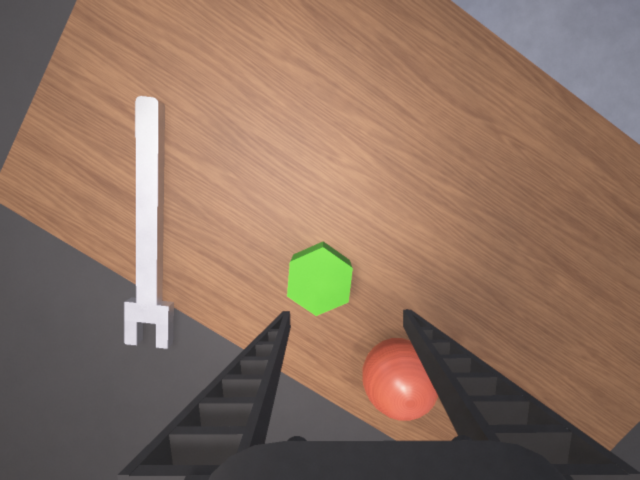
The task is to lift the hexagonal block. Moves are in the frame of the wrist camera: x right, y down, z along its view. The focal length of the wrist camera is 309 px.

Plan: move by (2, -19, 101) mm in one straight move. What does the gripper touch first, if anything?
Nothing

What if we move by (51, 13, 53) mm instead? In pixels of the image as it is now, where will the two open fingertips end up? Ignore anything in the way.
(367, 317) and (453, 316)

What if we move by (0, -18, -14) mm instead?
(287, 290) and (410, 288)

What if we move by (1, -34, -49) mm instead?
(281, 264) and (439, 261)

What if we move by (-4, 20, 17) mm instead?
(286, 344) and (388, 343)

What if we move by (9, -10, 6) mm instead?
(307, 299) and (415, 298)

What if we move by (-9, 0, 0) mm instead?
(273, 319) and (385, 317)

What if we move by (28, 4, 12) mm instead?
(338, 320) and (444, 319)

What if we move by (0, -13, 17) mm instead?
(293, 290) and (395, 288)
